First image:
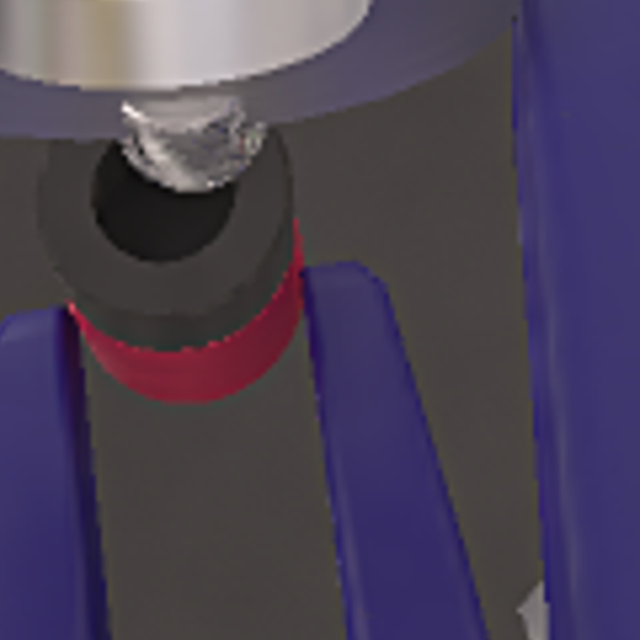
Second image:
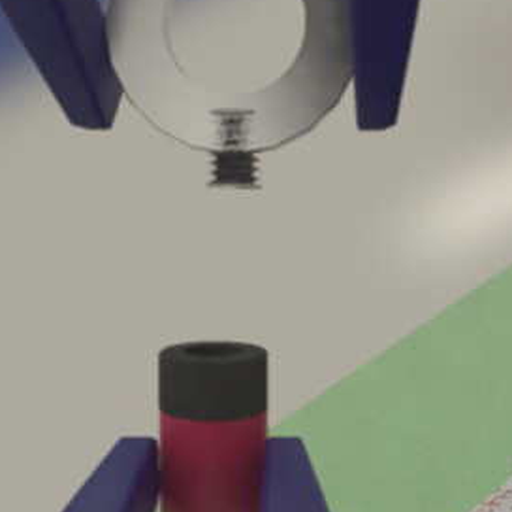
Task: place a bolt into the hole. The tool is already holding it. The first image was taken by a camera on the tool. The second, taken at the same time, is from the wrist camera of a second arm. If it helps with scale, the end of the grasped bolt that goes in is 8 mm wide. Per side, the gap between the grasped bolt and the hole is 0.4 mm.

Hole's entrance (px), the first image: [163, 190]
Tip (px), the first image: [194, 120]
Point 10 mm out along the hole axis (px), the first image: [149, 142]
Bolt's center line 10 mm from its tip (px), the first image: [180, 55]
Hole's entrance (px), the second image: [213, 350]
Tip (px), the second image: [234, 188]
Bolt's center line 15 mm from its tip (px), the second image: [235, 75]
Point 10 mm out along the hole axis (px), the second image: [213, 280]
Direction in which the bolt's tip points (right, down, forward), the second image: [-0.01, 0.99, 0.10]
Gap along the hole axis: 23.0 mm
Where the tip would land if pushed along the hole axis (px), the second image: [234, 355]
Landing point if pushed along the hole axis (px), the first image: [220, 234]

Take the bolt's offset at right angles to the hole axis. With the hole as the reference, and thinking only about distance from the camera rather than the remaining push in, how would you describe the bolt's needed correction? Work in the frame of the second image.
Further from the camera

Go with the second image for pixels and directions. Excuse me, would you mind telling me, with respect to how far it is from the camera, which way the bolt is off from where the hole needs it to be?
Too near the camera

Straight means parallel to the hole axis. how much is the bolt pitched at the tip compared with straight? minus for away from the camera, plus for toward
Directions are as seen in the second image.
+2°

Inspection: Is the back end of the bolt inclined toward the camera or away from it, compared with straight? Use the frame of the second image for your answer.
The back end is inclined 2° away from the camera.
